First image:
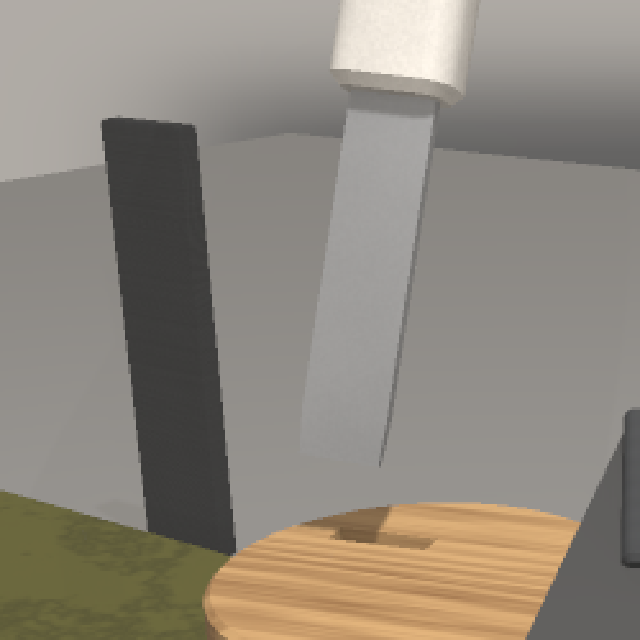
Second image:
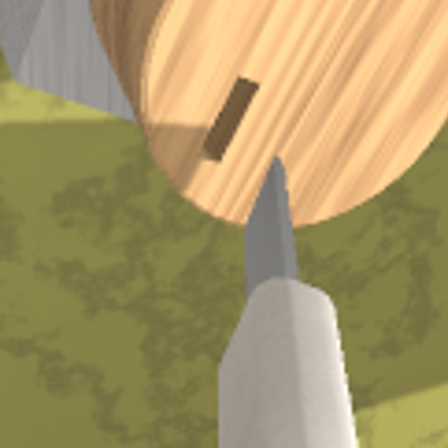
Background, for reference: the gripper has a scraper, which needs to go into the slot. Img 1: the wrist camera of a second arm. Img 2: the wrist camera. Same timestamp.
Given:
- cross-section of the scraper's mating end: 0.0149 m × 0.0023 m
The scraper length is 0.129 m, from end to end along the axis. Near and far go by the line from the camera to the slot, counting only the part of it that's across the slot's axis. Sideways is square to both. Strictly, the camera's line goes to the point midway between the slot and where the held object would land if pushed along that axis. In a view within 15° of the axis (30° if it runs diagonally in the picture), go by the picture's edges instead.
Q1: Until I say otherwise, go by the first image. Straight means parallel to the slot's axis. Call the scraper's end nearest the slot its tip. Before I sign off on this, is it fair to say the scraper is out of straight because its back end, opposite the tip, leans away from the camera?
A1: Yes
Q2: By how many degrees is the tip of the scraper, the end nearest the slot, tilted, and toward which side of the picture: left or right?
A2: 12° to the left
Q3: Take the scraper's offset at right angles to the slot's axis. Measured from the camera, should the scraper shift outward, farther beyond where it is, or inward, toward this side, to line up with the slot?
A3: Outward
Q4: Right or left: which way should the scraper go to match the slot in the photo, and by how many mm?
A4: Right, 6.3 mm
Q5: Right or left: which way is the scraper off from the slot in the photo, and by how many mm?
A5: Left, 6.3 mm
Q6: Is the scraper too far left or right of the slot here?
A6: left
